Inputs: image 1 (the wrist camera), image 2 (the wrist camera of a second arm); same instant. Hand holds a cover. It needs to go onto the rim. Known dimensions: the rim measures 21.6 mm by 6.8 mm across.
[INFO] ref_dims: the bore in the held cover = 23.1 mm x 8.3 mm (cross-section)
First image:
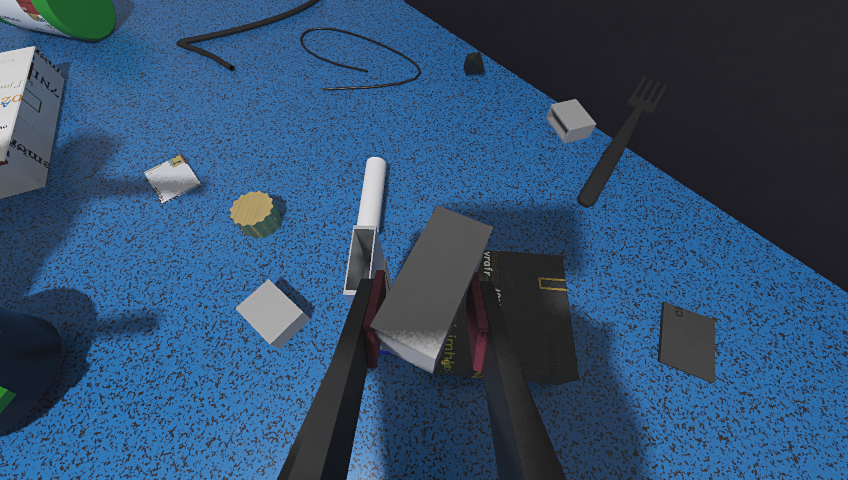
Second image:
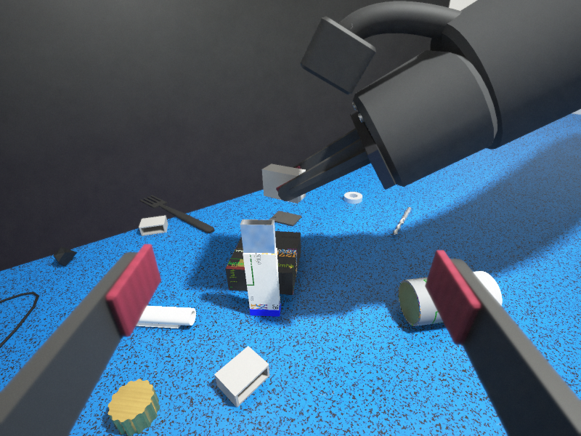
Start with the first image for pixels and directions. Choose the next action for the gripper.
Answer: Turn the cover 24° counterclockwise, as seen from its top. Shift the cover 15.4 mm left and 21.0 mm away from the camera. Then slide it straight on.

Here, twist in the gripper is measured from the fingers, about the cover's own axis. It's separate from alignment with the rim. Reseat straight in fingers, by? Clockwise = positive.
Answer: -24°
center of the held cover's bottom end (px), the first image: (433,306)
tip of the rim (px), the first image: (360,258)
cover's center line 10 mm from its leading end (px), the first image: (434,291)
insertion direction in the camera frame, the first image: [0.00, 0.49, 0.87]
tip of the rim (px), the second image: (257,222)
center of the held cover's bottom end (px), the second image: (284,196)
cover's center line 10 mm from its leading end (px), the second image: (284,183)
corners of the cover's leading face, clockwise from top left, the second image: (263,196), (272,189), (305,196), (297,203)
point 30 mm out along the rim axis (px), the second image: (253,179)
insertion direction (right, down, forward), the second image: [0.03, 0.87, 0.50]
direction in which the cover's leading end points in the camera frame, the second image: [0.02, 0.87, 0.50]
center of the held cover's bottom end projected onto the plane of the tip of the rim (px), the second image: (285,207)
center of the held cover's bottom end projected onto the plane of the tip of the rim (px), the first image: (432,317)
